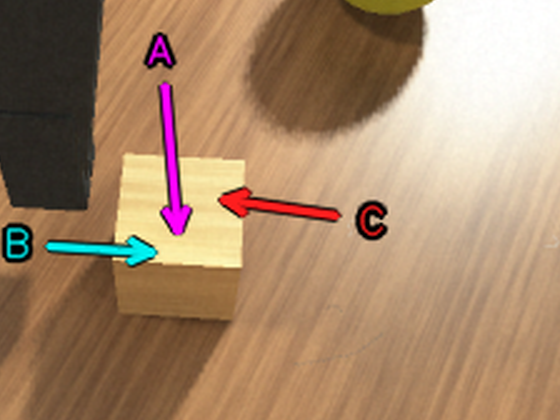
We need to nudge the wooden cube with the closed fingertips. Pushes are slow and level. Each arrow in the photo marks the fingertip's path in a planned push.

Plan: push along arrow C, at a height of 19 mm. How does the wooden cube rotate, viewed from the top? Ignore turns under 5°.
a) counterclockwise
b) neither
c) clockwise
a
